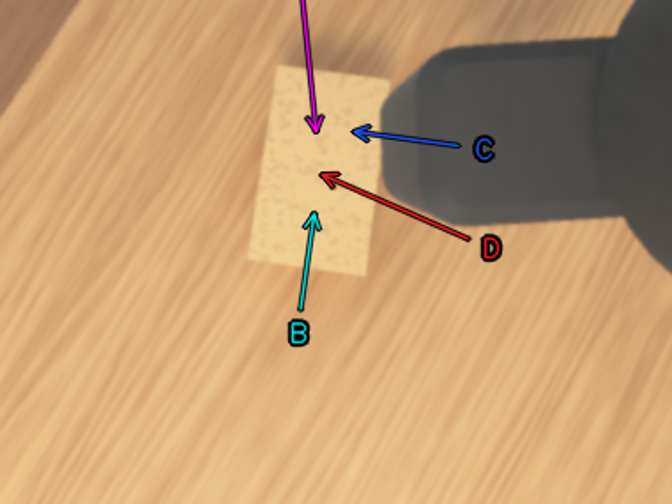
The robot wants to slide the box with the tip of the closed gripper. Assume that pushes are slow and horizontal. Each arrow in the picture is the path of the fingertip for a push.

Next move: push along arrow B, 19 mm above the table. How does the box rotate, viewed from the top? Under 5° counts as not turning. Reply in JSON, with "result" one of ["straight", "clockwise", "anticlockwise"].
{"result": "straight"}
